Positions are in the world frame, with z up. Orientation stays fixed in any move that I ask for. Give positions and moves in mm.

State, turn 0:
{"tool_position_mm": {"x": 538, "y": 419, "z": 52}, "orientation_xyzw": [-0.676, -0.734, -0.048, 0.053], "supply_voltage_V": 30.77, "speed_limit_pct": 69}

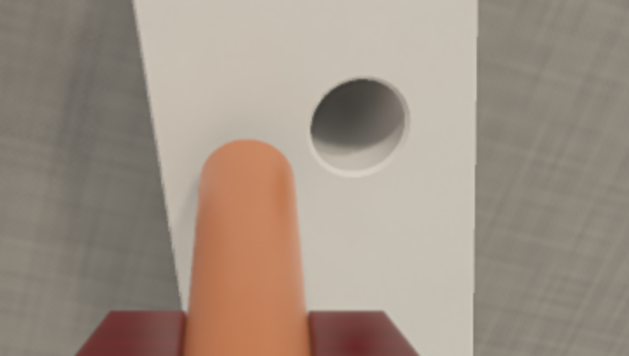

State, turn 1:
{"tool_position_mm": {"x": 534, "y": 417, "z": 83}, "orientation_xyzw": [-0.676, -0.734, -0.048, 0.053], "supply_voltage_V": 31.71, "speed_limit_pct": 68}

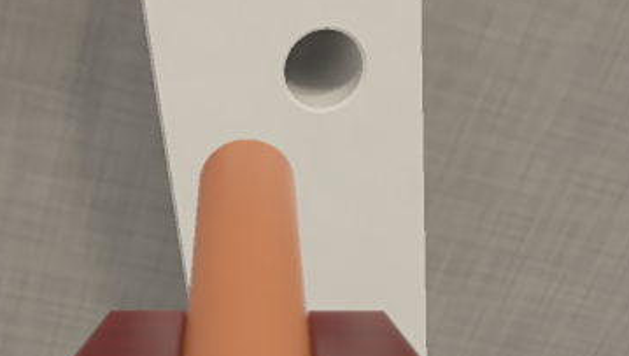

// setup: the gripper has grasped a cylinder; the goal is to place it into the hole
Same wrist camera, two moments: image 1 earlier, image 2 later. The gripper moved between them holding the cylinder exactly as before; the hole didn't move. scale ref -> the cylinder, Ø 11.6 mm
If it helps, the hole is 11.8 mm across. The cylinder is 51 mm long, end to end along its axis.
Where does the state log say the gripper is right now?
{"x": 534, "y": 417, "z": 83}
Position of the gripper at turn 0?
{"x": 538, "y": 419, "z": 52}
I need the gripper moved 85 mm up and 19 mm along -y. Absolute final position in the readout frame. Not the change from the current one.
{"x": 534, "y": 398, "z": 168}
